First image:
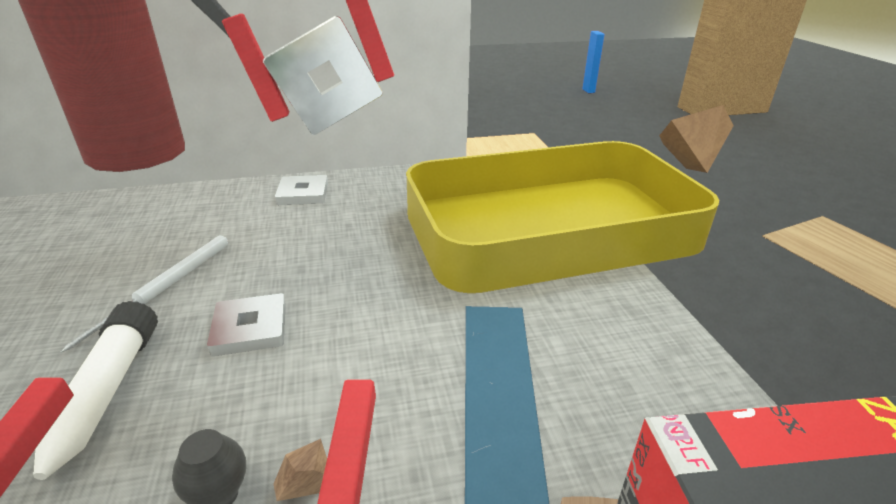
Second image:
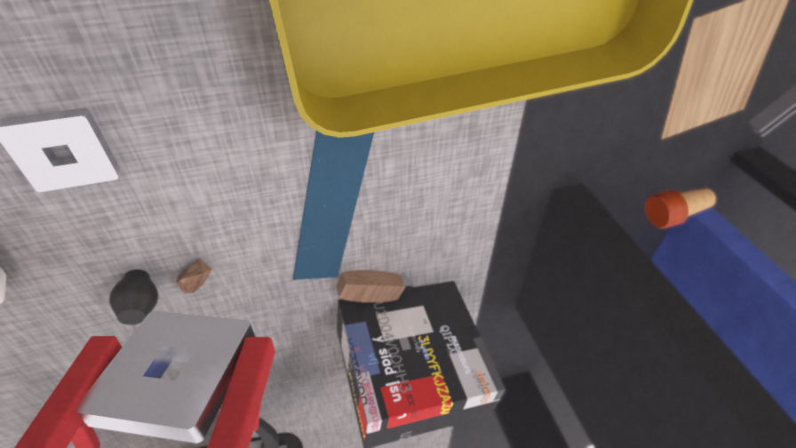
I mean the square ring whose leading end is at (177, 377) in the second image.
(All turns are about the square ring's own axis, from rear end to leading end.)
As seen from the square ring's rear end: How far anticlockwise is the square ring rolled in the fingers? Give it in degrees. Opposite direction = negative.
-9.3
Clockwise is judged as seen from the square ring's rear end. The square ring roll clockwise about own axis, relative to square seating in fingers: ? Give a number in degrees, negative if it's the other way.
9.3
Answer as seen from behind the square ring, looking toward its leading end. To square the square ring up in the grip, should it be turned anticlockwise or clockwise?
anticlockwise
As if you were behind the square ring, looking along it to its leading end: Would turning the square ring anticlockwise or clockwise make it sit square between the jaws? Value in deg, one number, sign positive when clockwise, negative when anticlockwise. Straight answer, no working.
-9.3
